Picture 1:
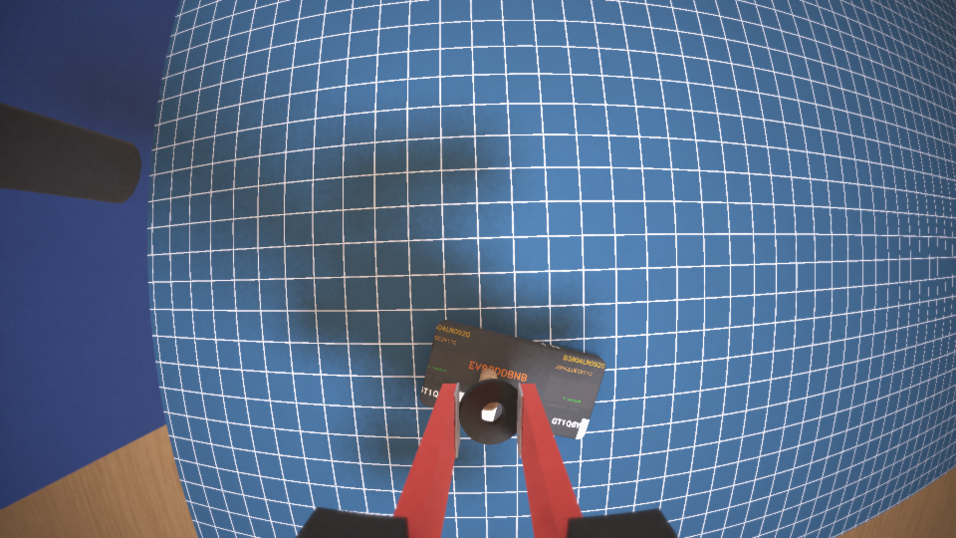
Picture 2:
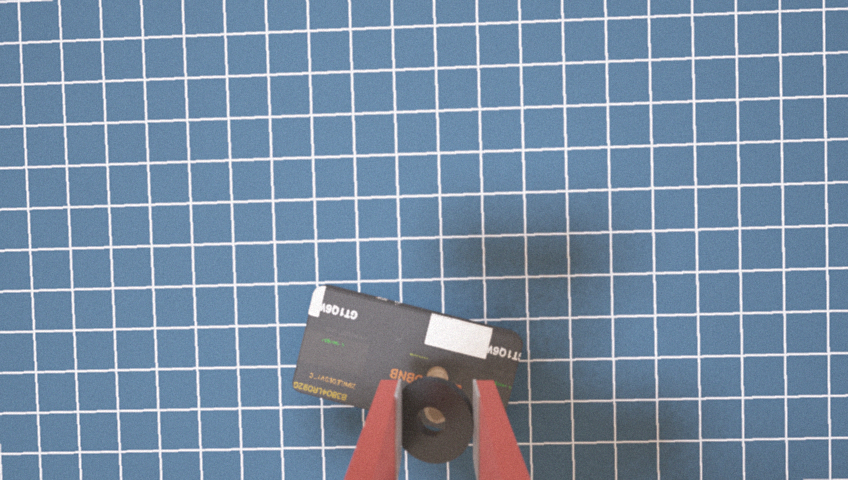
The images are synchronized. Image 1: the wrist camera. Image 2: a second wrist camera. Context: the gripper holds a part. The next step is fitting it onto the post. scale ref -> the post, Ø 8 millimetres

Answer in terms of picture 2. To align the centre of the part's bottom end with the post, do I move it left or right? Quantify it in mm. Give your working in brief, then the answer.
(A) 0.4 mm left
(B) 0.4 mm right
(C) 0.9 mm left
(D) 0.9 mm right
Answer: Leading end at (434, 416), post at (437, 411)
Gap along the axis ≈ 6.3 mm
Pushed straight on, it lands at (434, 409)
Its miss has a component of 2.8 px left
Scale that way ≈ 3.22 px/mm
Offset = 2.8 / 3.22 = 0.9 mm
Answer: D

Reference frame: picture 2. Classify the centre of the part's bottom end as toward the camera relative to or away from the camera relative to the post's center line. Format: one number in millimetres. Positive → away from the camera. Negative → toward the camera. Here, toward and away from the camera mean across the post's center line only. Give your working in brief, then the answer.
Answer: Picture 2: leading end at (434, 416), post at (437, 411)
Picture 1: leading end at (490, 410), post at (488, 402)
Let g be the gap along the axis, d the offset away from picture 2's camera, and s the offset to the right in picture 2
s ≈ -0.9 mm
In picture 2 it looks 1.4 mm out along the axis: 0.35 g + 0.94 d + 0.01 s = 1.4
In picture 1 it looks 2.9 mm out along the axis: 0.33 g - 0.94 d = 2.9
Solving: g = 6.3 mm, d = -0.9 mm
Answer: -0.9

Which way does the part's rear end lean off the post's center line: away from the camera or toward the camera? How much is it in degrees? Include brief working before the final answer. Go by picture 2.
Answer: Leading end at (434, 416)
10 mm back along its center line: (425, 430)
If it were straight, that would be at (434, 430)
The difference has a component of 1.3 px away from the camera
At about 3.55 px/mm, that's 1.3 / 3.55 = 0.4 mm
Its rear end leans asin(0.4 / 10) = 2° that way, so its leading end points toward the camera
Answer: 2° away

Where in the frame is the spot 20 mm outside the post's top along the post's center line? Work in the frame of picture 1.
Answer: (488, 421)

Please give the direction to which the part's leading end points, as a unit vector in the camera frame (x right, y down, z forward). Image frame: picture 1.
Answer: [-0.22, 0.01, 0.97]

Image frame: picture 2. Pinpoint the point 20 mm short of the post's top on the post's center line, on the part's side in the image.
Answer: (437, 438)

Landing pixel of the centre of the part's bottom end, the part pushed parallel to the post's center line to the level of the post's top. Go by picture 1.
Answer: (490, 404)

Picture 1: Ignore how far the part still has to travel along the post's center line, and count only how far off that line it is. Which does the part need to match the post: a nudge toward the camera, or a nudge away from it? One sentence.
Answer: It needs a nudge toward the camera.
